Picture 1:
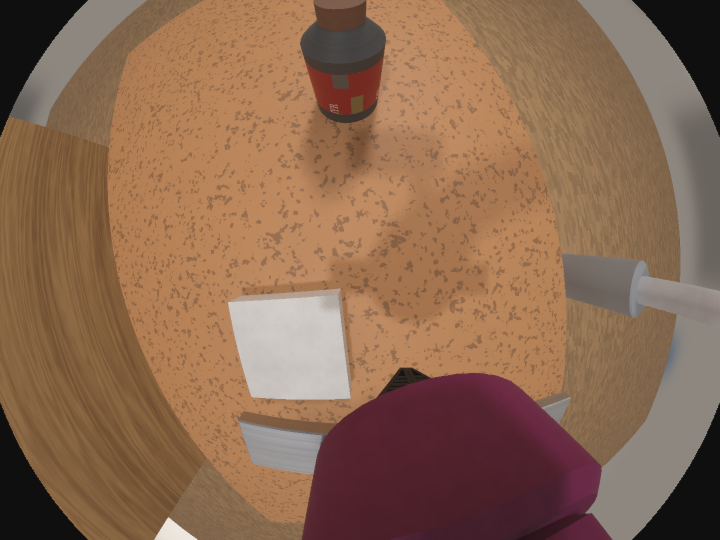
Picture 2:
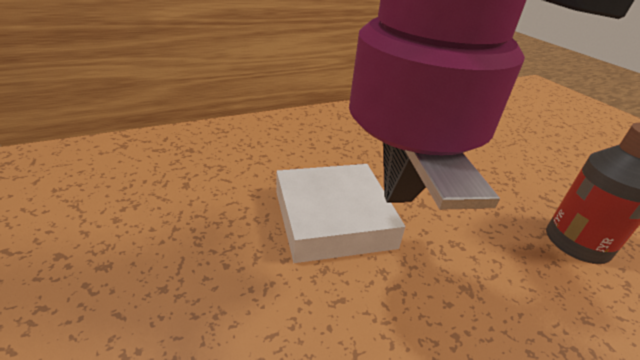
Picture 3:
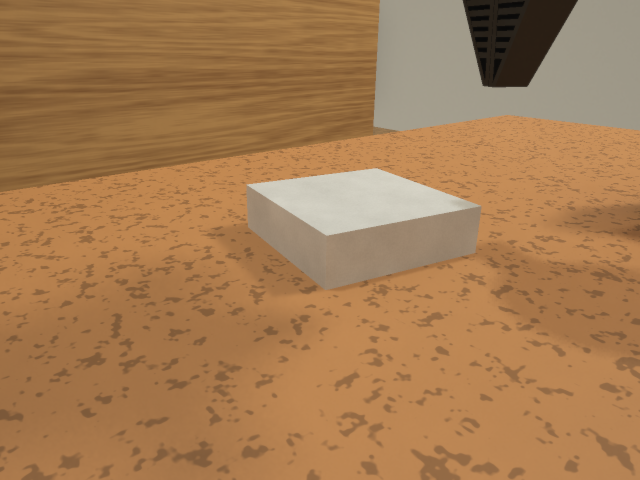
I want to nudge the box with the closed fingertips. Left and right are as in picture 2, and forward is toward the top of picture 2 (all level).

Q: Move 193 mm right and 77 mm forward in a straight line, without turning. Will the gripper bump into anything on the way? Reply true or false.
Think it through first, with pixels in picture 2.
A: Path of the gripper's tip: (397, 199) to (621, 152)
Height above the table: 86 mm to 86 mm
After 179 mm, a finger hits the bottle at (608, 159).
Answer: true
